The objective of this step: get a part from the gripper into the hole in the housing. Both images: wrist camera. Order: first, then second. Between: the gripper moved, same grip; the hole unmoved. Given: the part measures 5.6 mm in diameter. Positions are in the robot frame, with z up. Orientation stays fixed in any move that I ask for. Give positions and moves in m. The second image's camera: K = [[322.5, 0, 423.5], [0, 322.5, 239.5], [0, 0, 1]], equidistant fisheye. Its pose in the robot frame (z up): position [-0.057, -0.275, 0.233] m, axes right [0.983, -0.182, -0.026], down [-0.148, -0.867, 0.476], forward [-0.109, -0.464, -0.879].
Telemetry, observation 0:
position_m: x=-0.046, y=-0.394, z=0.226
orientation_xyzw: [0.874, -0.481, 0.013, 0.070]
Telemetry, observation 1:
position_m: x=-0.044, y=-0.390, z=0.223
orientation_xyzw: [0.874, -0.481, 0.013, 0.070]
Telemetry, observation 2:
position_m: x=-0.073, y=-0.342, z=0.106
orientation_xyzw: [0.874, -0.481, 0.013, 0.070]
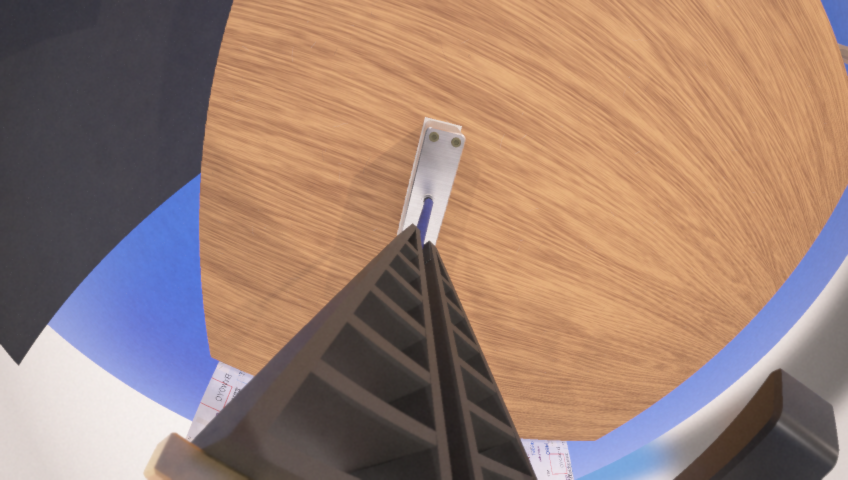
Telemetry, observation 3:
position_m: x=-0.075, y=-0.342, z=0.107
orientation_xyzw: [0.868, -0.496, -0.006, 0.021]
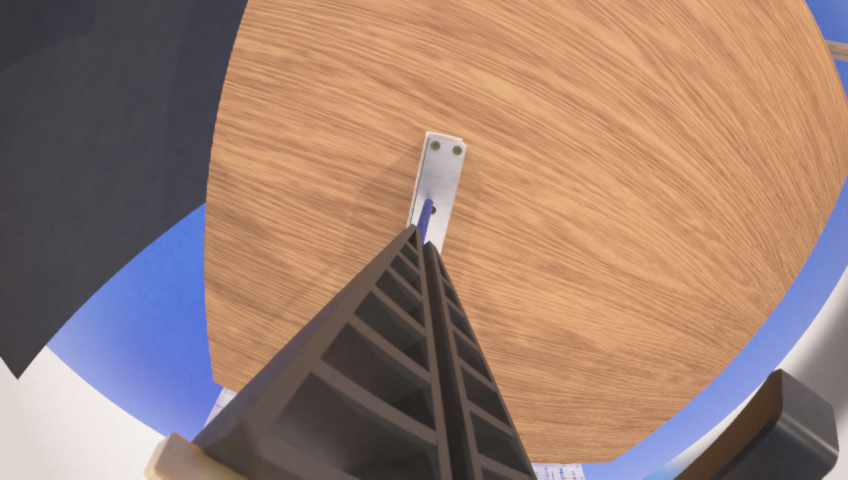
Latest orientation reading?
[0.868, -0.496, -0.006, 0.021]

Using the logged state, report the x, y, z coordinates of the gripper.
x=-0.075, y=-0.342, z=0.107

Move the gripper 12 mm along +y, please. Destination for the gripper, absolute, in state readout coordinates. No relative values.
x=-0.075, y=-0.330, z=0.107
